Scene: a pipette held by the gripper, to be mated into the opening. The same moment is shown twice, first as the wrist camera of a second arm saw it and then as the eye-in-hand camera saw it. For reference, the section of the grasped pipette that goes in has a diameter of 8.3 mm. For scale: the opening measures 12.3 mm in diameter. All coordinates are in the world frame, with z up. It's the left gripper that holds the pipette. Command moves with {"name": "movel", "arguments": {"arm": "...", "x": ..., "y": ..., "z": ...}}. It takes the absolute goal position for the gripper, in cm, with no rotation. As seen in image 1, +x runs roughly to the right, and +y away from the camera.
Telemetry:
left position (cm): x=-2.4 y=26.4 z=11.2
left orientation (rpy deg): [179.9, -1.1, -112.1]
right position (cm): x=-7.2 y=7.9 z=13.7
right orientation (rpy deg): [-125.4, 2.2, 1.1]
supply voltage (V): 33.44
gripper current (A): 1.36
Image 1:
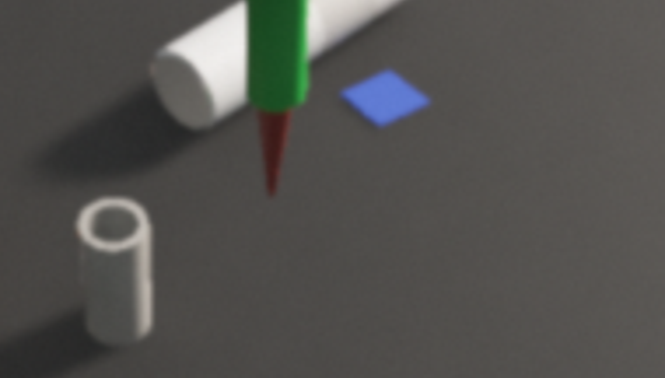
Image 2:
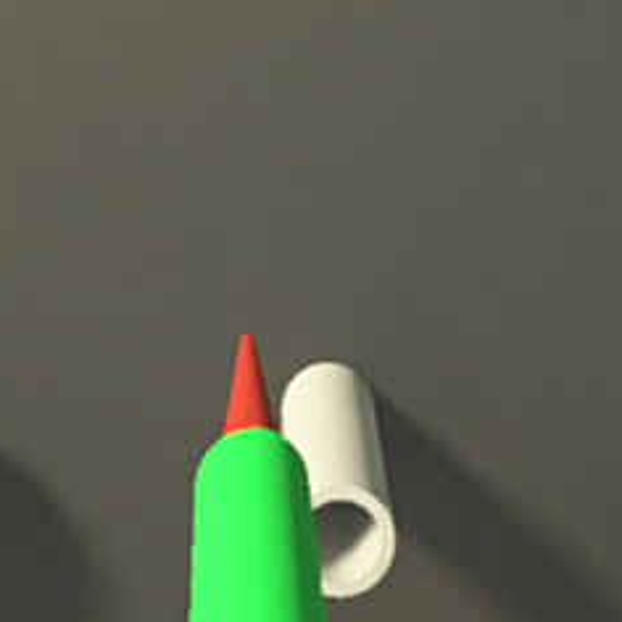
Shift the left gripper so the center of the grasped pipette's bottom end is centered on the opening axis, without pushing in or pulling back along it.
{"name": "movel", "arguments": {"arm": "left", "x": -6.0, "y": 26.5, "z": 11.2}}
